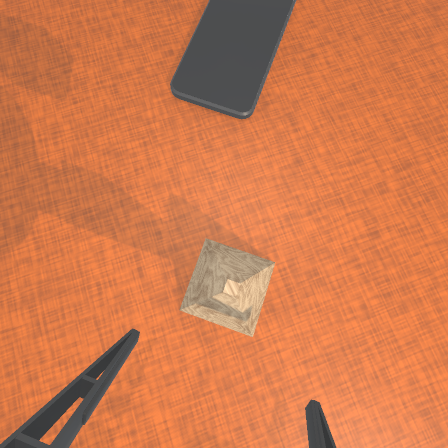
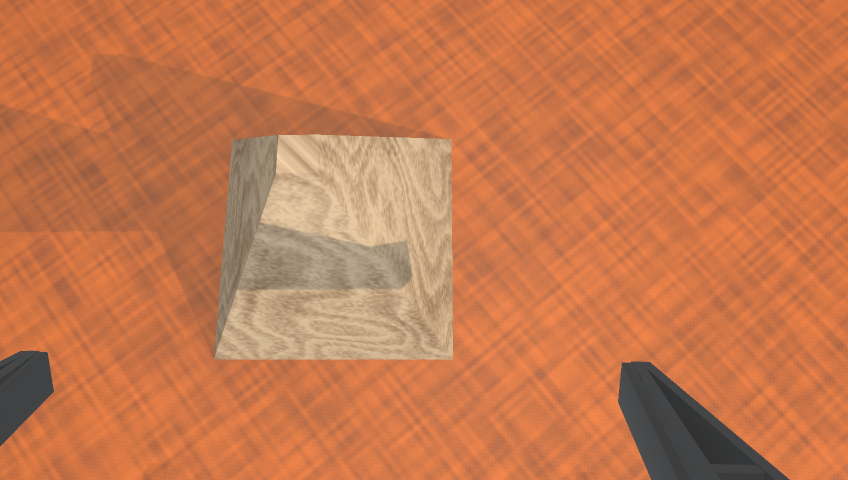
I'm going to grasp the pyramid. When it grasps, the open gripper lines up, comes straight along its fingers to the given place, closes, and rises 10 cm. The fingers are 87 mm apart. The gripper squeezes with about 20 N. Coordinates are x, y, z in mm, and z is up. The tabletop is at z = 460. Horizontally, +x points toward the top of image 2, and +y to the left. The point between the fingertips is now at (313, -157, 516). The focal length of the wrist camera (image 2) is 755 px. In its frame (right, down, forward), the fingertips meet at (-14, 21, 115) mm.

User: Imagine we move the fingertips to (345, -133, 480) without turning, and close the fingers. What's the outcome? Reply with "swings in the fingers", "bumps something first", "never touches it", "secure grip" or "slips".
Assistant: secure grip

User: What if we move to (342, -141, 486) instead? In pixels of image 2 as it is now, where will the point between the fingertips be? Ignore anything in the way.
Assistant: (279, 250)

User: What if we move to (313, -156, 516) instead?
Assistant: (324, 376)

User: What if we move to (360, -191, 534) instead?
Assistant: (557, 40)

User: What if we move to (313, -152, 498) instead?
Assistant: (318, 388)
